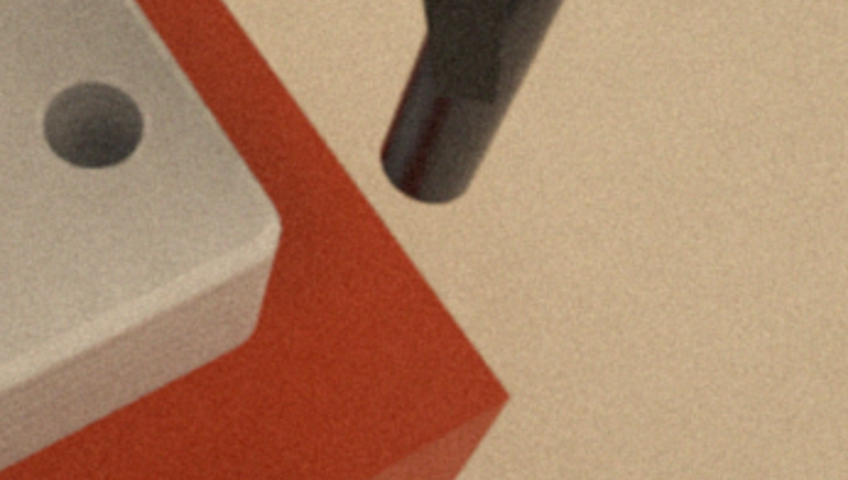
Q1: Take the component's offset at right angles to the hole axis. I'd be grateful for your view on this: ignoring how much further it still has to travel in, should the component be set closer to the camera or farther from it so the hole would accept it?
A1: farther

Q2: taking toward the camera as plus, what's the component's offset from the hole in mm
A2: +0.8 mm

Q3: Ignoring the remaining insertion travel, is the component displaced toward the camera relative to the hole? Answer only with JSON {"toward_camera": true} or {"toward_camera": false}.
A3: {"toward_camera": true}

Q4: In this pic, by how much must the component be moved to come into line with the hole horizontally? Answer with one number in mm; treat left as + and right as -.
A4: +36.6 mm

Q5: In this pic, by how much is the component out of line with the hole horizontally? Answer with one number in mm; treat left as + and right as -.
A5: -36.6 mm
